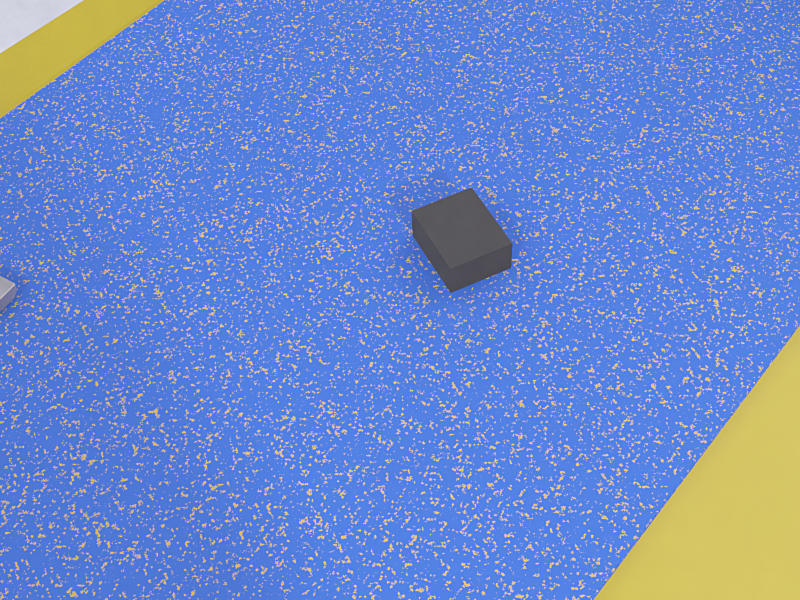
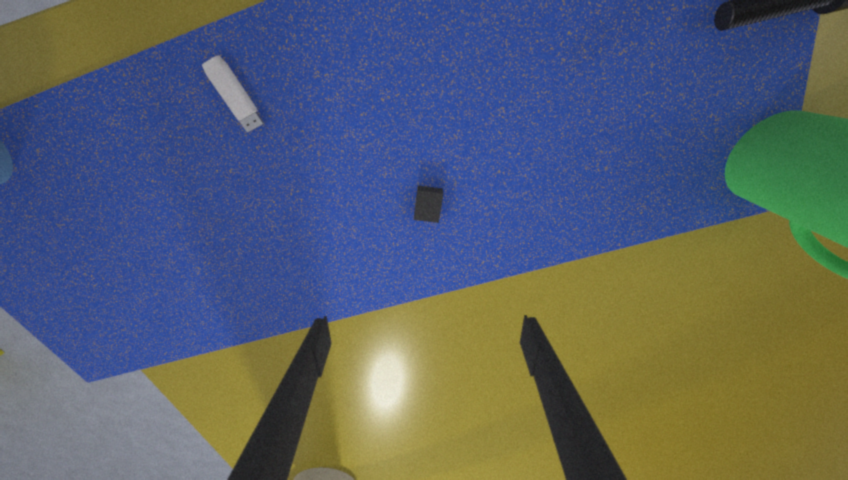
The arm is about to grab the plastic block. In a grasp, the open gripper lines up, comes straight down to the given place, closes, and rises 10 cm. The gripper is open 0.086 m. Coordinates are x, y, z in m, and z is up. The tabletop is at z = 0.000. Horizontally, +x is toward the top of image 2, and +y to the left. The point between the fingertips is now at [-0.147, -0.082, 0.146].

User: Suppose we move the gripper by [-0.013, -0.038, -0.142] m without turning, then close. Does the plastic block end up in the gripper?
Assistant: No.

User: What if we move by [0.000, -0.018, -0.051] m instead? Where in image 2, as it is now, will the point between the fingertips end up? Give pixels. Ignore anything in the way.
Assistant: [457, 266]

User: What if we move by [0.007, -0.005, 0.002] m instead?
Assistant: [436, 320]

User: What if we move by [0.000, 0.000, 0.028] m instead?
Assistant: [425, 382]

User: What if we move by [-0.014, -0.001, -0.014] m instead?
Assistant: [426, 331]

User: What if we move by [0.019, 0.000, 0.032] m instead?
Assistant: [425, 354]

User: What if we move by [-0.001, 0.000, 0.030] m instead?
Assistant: [425, 387]

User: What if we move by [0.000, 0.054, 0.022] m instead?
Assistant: [289, 368]

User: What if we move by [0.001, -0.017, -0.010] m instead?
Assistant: [462, 312]
